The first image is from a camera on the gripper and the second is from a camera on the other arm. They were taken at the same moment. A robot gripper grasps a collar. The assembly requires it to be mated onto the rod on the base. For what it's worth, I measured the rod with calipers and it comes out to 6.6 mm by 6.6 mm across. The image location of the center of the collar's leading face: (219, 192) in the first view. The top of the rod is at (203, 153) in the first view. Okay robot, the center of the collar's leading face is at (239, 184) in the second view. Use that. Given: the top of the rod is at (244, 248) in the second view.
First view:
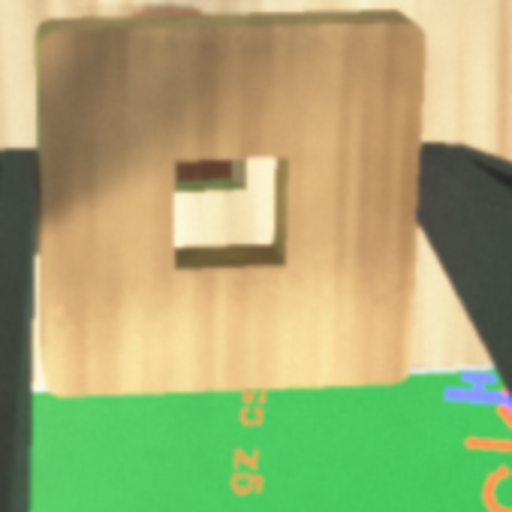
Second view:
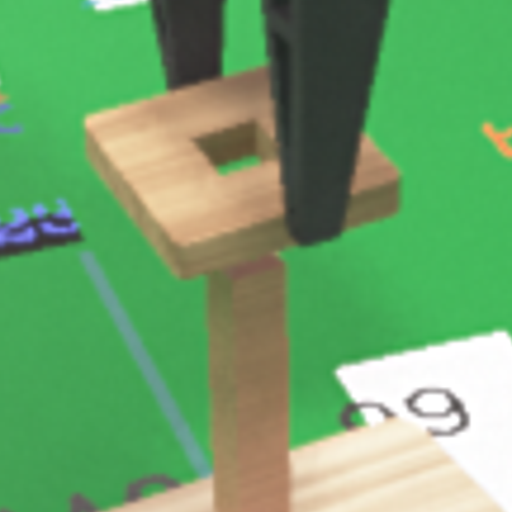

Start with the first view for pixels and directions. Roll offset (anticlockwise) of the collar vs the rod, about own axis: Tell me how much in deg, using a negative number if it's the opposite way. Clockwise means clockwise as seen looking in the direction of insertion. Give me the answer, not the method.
-2

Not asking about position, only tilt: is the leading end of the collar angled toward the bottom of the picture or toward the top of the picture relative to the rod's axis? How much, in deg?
2° up

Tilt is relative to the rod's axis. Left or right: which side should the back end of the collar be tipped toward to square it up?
Left

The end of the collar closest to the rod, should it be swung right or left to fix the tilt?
It should be swung right.

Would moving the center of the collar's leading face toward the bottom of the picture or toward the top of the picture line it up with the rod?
up
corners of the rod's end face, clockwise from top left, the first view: (174, 128), (230, 125), (231, 178), (176, 181)
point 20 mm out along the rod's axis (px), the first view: (227, 228)
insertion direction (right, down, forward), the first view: [0.01, -0.26, 0.97]
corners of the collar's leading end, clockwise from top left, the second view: (83, 155), (293, 92), (403, 214), (179, 284)
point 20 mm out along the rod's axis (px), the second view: (240, 90)
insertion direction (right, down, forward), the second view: [0.11, 0.83, 0.54]
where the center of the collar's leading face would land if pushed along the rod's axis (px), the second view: (241, 252)
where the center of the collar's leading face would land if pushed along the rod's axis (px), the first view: (209, 162)
